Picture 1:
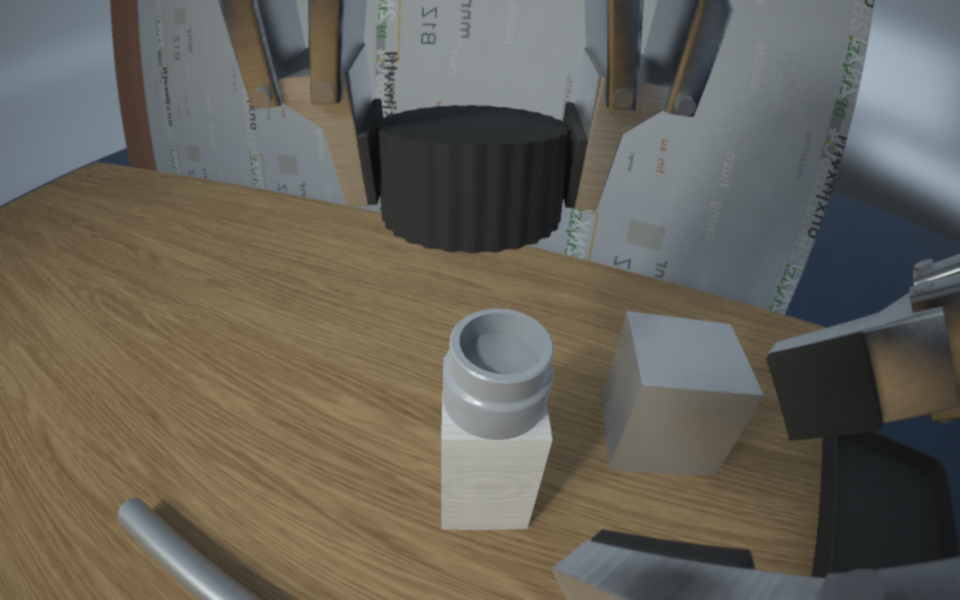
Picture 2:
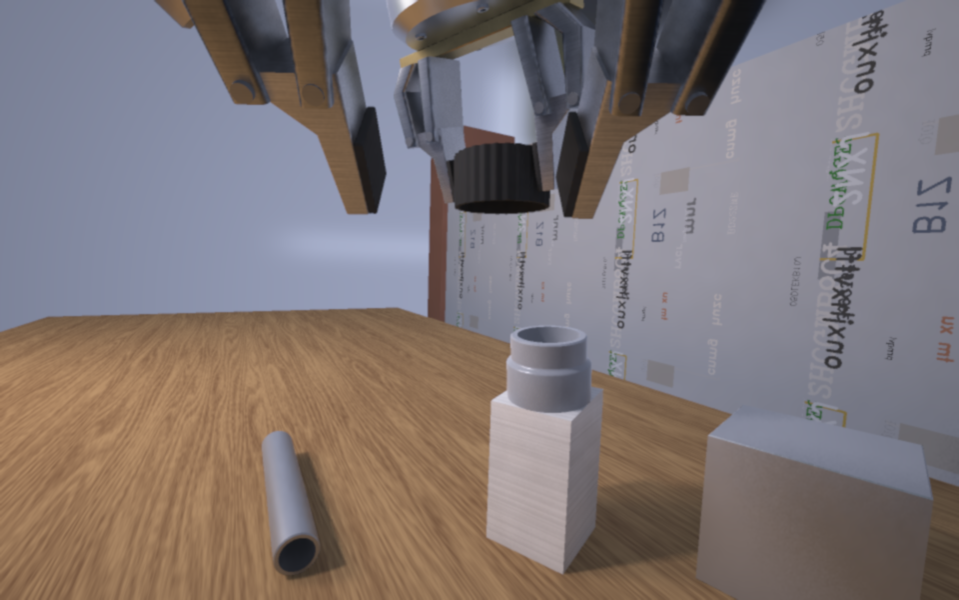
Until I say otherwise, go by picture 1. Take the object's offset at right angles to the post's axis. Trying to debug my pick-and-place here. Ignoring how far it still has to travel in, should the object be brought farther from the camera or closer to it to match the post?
Farther
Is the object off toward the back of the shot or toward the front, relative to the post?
Toward the front
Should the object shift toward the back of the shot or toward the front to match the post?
Toward the back
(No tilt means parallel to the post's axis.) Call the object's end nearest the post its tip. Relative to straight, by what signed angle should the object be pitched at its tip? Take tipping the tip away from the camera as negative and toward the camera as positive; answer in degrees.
-5.9°
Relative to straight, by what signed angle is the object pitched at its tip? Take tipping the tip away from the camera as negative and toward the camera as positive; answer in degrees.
+5.9°
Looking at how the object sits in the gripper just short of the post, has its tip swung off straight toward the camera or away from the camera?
Its tip has swung 5.9° toward the camera.
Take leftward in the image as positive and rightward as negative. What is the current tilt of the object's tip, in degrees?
-2.7°
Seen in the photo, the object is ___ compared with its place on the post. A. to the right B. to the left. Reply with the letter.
B
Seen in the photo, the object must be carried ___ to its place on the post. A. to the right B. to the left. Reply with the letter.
A
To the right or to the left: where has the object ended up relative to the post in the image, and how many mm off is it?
To the left, 14 mm
